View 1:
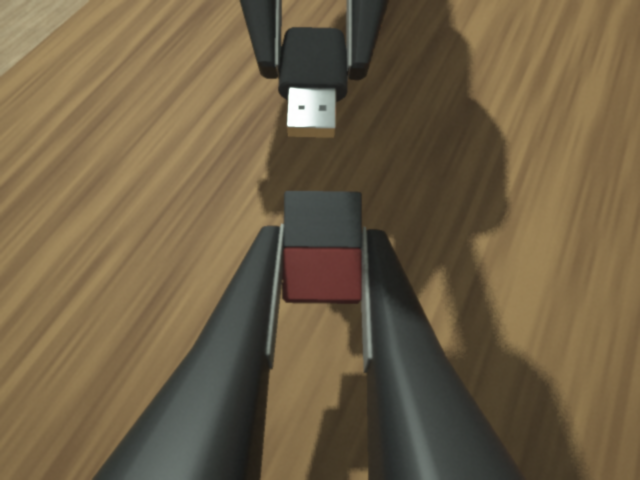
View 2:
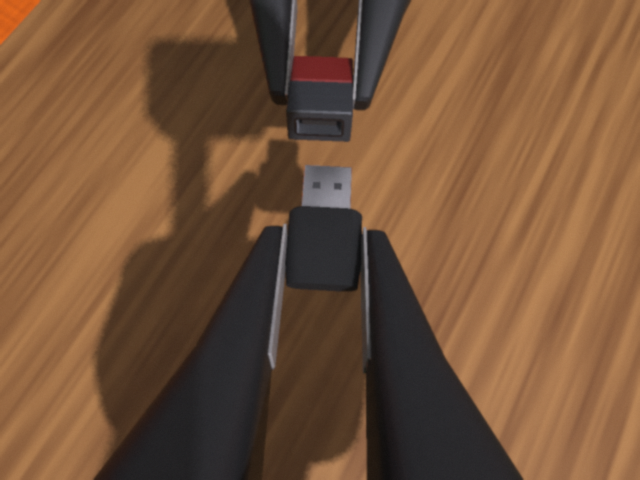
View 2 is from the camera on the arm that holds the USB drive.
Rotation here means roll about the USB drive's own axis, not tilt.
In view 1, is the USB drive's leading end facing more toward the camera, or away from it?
toward
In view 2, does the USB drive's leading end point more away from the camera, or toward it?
away
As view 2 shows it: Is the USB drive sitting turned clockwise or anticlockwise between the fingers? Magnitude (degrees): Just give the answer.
0°
